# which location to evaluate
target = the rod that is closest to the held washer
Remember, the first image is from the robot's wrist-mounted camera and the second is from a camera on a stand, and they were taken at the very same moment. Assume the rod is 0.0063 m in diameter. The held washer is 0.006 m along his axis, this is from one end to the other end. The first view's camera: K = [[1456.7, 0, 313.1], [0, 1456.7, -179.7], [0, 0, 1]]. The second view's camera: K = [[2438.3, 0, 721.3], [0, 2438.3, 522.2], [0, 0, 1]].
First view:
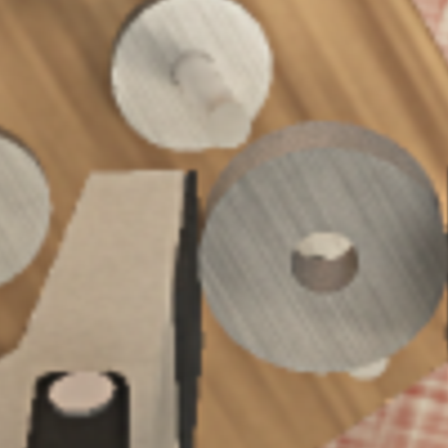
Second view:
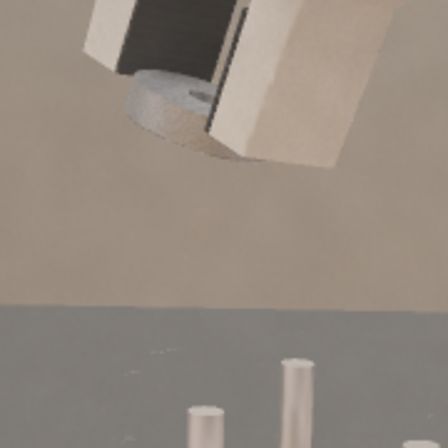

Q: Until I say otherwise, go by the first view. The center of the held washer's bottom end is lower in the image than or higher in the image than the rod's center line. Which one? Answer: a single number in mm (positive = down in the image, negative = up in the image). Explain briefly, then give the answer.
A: Leading end at (322, 230), rod at (228, 125)
Gap along the axis ≈ 48.3 mm
Pushed straight on, it lands at (235, 106)
Its miss has a component of 18.9 px up in the image
Scale that way ≈ 7.26 px/mm
Offset = 18.9 / 7.26 = 2.6 mm
=> -2.6
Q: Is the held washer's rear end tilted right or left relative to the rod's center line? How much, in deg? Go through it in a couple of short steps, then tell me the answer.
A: Leading end at (322, 230)
10 mm back along its center line: (325, 284)
If it were straight, that would be at (348, 266)
The difference has a component of 21.7 px left
At about 10.07 px/mm, that's 21.7 / 10.07 = 2.2 mm
Its rear end leans asin(2.2 / 10) = 13° that way, so its leading end points right
=> 13 deg left
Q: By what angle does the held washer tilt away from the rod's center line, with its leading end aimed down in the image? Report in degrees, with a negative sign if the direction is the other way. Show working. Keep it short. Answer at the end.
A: Leading end at (322, 230)
10 mm back along its center line: (325, 284)
If it were straight, that would be at (348, 266)
The difference has a component of 17.1 px down in the image
At about 10.08 px/mm, that's 17.1 / 10.08 = 1.7 mm
Its rear end leans asin(1.7 / 10) = 10° that way, so its leading end points up in the image
=> -10
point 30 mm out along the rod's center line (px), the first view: (276, 198)
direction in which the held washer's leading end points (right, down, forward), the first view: [-0.02, -0.25, 0.97]
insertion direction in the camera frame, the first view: [-0.24, -0.08, 0.97]
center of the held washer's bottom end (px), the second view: (197, 133)
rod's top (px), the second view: (205, 411)
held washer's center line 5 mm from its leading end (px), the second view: (206, 105)
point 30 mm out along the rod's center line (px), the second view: (210, 241)
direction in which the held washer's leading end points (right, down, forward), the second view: [-0.36, 0.88, 0.30]
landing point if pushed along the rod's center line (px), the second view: (190, 411)
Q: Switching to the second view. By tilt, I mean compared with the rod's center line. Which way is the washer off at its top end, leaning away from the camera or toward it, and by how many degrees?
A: Toward the camera, 5°
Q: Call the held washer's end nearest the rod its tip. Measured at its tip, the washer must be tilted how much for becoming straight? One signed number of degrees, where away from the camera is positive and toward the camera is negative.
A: -5°
